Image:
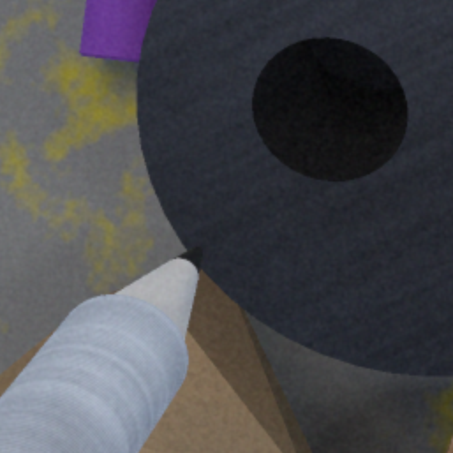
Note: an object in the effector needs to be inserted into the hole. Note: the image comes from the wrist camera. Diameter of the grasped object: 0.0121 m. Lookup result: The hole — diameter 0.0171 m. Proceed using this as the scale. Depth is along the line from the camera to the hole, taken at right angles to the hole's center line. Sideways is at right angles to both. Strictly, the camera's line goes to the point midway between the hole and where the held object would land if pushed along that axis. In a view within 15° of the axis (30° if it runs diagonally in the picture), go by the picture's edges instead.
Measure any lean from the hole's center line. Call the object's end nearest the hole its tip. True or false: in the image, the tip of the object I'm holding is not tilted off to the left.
True
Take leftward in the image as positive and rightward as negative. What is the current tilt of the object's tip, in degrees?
-3°
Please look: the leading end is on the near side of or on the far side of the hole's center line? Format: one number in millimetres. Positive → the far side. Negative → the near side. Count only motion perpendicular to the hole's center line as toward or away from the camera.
+15.1
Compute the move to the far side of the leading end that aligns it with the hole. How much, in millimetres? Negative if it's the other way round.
-15.1
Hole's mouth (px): (330, 110)
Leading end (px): (197, 251)
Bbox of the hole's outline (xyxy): [252, 37, 407, 181]
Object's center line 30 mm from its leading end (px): (80, 411)
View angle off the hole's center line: 25 degrees
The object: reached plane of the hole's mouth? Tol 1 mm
No
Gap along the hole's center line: 13.2 mm
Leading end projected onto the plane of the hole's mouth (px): (229, 197)
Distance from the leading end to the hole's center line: 15.9 mm
